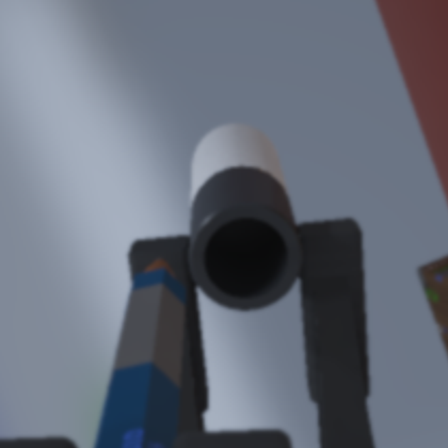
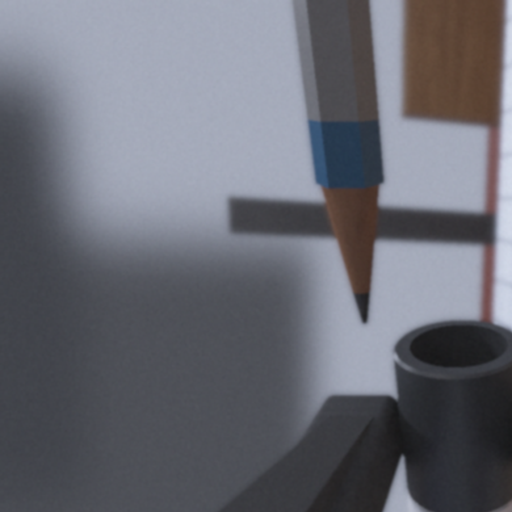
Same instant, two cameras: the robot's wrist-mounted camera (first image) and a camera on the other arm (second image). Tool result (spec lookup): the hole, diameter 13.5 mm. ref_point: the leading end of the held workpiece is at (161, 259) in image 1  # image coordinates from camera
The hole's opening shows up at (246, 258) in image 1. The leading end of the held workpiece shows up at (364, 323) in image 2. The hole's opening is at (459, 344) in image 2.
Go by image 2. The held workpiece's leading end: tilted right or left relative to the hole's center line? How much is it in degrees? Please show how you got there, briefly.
Leading end at (364, 323)
30 mm back along its center line: (339, 83)
If it were straight, that would be at (335, 84)
The difference has a component of 3.8 px right
At about 8.86 px/mm, that's 3.8 / 8.86 = 0.4 mm
Its rear end leans asin(0.4 / 30) = 1° that way, so its leading end points left
Answer: 1° left
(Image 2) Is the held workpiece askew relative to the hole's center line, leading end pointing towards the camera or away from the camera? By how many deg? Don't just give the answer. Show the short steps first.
Leading end at (364, 323)
30 mm back along its center line: (339, 83)
If it were straight, that would be at (335, 84)
The difference has a component of 1.6 px away from the camera
At about 0.89 px/mm, that's 1.6 / 0.89 = 1.8 mm
Its rear end leans asin(1.8 / 30) = 3° that way, so its leading end points towards the camera
Answer: 3° towards
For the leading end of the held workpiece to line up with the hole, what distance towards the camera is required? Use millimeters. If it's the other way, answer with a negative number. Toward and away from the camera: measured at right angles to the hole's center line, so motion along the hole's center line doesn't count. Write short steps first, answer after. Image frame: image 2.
Image 2: leading end at (364, 323), hole at (459, 344)
Image 1: leading end at (161, 259), hole at (246, 258)
Let g be the gap along the axis, d the offset away from image 2's camera, and s the offset to the right in image 2
s ≈ -12.5 mm
In image 2 it looks 3.5 mm out along the axis: 0.9 g + 0.44 d + 0.03 s = 3.5
In image 1 it looks -1.5 mm out along the axis: 0.33 g - 0.93 d - 0.16 s = -1.5
Solving: g = 2.1 mm, d = 4.5 mm
Answer: 4.5
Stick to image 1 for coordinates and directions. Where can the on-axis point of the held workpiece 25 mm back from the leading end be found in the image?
(154, 310)
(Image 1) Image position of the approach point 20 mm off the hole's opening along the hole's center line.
(251, 305)
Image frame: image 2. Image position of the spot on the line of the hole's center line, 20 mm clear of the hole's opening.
(452, 197)
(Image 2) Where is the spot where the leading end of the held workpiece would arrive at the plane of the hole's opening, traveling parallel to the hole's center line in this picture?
(366, 337)
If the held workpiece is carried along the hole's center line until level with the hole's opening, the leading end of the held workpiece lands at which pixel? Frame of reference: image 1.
(162, 254)
